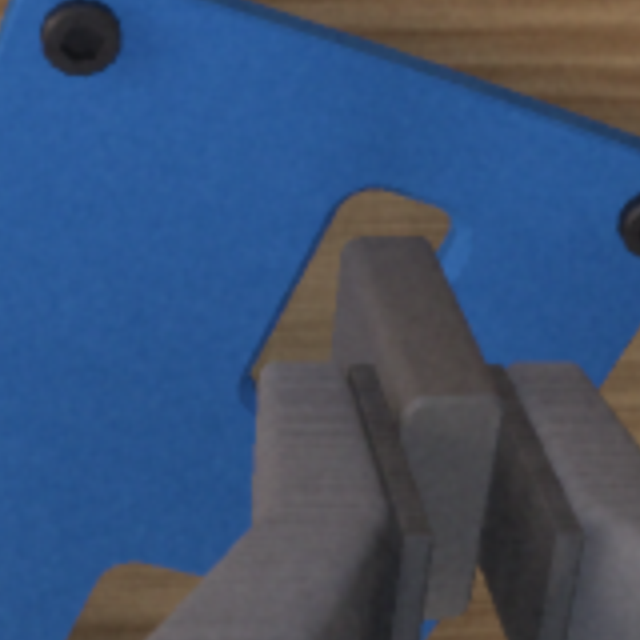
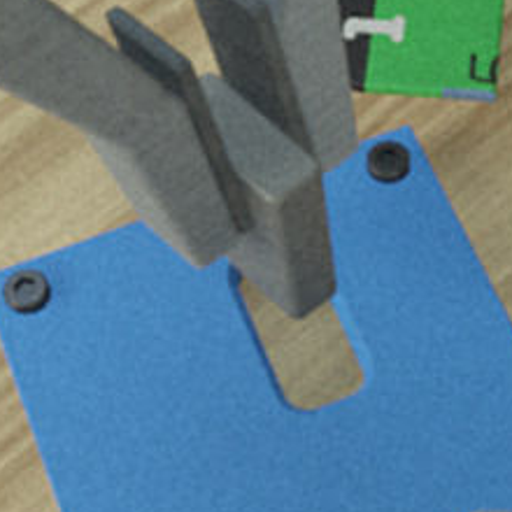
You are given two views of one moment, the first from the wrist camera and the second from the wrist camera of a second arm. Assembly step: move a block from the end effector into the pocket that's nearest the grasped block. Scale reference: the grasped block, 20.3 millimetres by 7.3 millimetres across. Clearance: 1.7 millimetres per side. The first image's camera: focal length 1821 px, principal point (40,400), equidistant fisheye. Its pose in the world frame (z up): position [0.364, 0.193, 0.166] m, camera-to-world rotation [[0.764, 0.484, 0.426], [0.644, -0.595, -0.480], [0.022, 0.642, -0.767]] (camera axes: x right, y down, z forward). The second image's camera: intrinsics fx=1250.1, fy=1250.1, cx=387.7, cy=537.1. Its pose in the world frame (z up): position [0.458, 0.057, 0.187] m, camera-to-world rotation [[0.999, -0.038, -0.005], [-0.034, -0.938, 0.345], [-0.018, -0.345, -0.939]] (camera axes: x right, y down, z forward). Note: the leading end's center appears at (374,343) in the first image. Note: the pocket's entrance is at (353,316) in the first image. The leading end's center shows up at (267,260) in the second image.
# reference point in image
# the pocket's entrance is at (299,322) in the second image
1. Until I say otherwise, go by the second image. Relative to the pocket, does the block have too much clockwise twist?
No.
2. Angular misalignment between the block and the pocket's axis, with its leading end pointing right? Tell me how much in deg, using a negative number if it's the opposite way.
1
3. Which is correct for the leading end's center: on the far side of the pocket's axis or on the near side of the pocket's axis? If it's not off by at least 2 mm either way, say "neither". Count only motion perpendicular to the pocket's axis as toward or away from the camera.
far side
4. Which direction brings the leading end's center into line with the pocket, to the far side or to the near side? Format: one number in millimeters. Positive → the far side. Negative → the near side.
-3.8
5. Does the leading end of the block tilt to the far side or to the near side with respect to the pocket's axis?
near side
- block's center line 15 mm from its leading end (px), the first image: (417,456)
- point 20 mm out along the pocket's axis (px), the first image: (392,474)
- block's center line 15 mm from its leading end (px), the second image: (250,178)
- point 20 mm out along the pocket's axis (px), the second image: (285,234)
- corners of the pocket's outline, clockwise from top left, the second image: (229,264), (305,236), (372,382), (293,412)
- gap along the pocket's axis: 9.6 mm
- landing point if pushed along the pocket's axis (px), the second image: (275,300)
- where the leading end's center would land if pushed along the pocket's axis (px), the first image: (356,273)
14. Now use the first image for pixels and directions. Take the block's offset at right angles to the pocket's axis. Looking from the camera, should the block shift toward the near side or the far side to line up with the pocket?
Far side
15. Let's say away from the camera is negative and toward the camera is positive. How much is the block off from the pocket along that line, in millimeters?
+4.5 mm
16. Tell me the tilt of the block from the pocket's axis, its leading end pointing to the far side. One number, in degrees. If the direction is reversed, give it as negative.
4
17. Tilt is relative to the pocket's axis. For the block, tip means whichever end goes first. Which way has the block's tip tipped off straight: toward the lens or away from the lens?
Away from the lens, by 4°.
